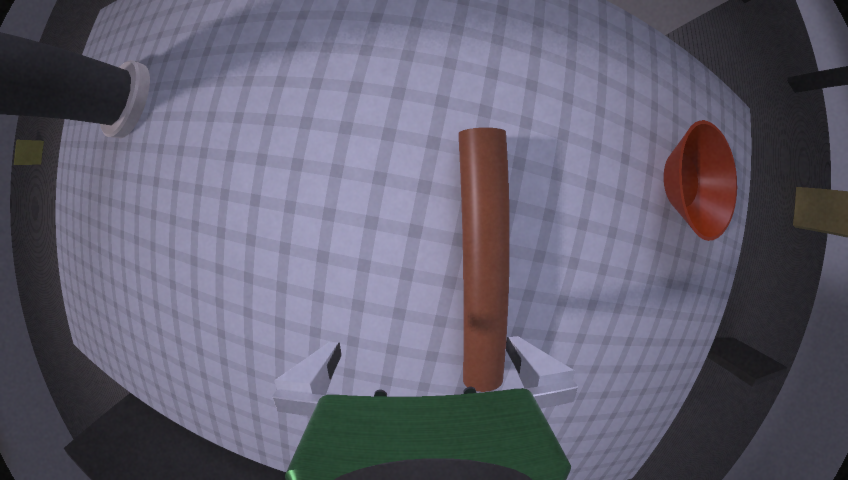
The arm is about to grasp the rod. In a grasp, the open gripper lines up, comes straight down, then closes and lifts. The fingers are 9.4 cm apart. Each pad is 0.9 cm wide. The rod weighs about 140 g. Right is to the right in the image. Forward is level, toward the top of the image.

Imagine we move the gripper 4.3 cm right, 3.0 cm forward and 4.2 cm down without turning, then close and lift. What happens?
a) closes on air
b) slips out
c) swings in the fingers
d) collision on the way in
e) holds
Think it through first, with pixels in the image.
Open fingertips: (417, 279) and (551, 272)
Their height above the table: 2.9 cm
Way in: clear.
The fingers overlap it by 0.4 cm from their tips.
They meet a corner or a slope.
That's too steep for friction to hold.
Answer: b
